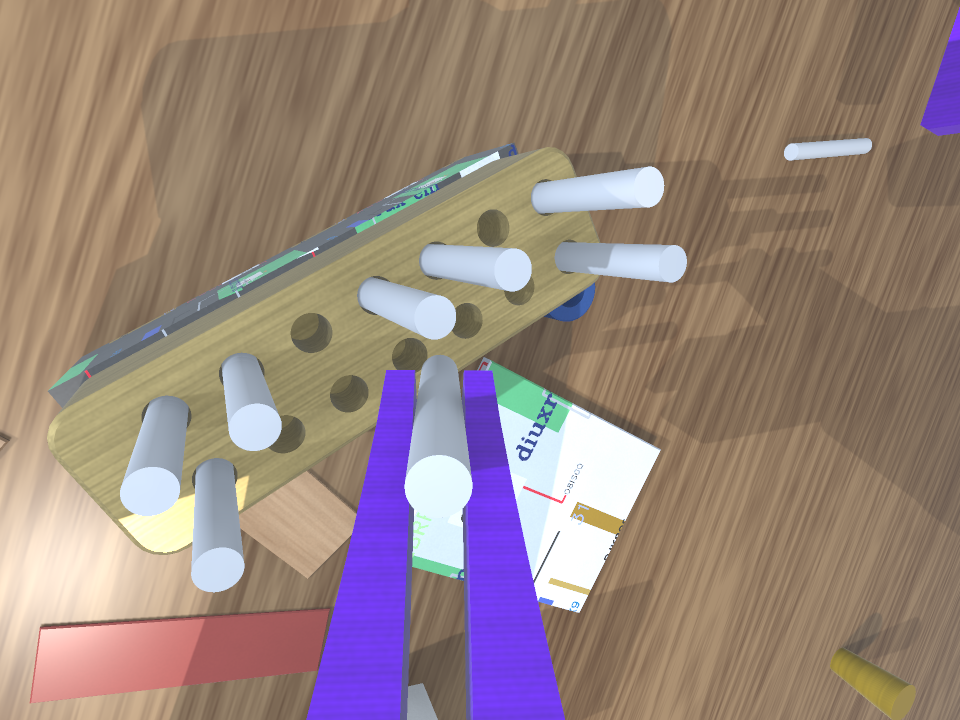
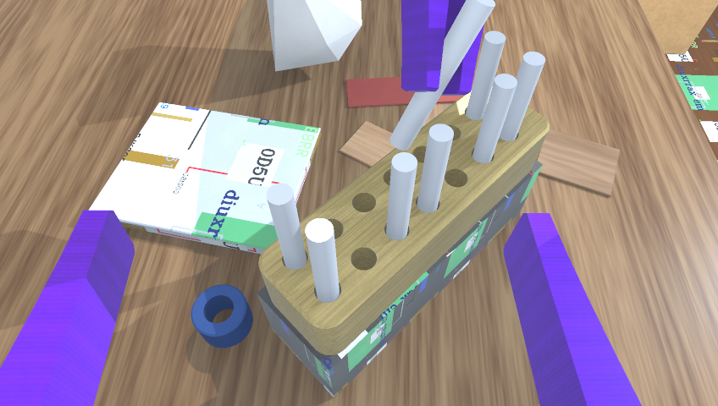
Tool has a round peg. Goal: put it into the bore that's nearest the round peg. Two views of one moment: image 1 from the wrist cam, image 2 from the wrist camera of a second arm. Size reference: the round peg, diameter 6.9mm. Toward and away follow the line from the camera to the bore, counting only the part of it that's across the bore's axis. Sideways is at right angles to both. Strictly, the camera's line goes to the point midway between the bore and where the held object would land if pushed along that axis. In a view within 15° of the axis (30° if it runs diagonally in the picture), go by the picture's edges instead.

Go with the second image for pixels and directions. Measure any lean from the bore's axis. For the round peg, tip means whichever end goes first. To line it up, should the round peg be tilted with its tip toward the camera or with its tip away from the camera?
Tilt it 9° with its tip away from the camera.
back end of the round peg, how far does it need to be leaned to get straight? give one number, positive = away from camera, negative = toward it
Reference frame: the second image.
-9°
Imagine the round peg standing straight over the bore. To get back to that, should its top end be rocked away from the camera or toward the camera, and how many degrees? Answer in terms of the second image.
Toward the camera, 9 degrees.
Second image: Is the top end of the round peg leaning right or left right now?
Right
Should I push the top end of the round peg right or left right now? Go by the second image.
Left
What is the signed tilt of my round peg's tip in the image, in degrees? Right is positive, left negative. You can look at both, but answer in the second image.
-20°
